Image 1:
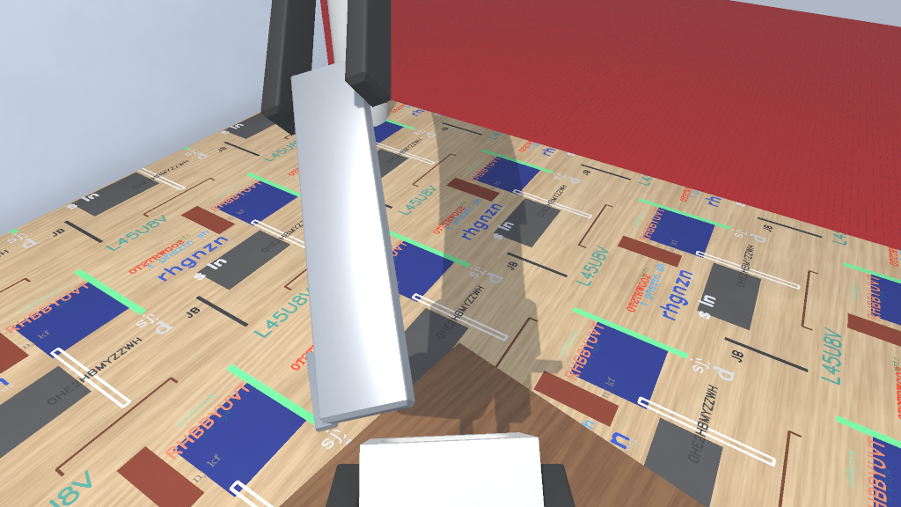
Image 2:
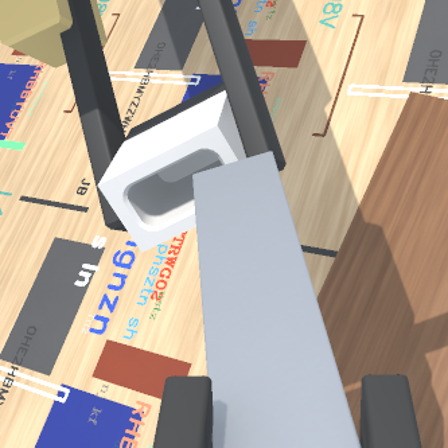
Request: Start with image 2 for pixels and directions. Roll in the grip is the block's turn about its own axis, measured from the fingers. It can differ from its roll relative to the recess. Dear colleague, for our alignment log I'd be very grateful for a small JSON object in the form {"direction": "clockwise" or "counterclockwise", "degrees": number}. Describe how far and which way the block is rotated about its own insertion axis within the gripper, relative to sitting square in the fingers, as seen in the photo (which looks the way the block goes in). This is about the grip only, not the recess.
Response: {"direction": "counterclockwise", "degrees": 14}

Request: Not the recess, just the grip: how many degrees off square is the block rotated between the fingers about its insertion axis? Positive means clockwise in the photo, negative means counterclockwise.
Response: -14°

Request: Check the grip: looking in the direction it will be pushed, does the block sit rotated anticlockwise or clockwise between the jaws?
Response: It sits rotated anticlockwise between the jaws.

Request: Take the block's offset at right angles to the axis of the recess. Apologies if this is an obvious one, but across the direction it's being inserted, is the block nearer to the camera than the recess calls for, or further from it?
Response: nearer

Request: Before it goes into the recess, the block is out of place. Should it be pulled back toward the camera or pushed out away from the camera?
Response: Pushed out

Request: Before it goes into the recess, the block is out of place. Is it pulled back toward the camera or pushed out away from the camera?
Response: Pulled back

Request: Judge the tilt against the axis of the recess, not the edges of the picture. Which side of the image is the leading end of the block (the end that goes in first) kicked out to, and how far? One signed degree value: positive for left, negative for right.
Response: 10°

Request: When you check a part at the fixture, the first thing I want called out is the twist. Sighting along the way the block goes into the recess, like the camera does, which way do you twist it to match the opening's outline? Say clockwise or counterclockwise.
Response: counterclockwise

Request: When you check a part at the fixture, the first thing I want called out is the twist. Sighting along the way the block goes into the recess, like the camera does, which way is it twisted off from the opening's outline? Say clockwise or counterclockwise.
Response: clockwise

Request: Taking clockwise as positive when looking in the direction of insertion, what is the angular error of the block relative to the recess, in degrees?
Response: 14°

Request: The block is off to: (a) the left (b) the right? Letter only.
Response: b
